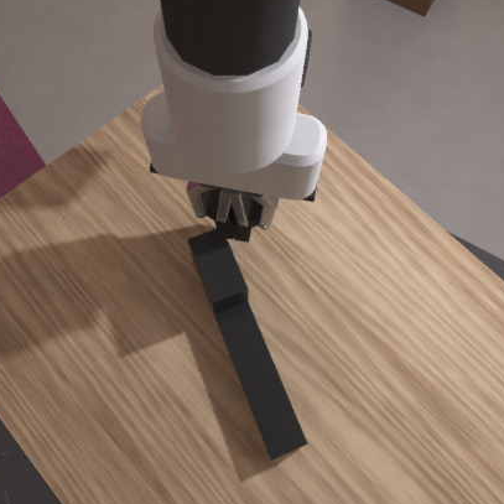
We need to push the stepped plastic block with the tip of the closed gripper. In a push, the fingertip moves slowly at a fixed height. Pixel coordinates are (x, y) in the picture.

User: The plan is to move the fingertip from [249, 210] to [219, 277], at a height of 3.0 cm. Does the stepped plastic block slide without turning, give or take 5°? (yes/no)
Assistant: no
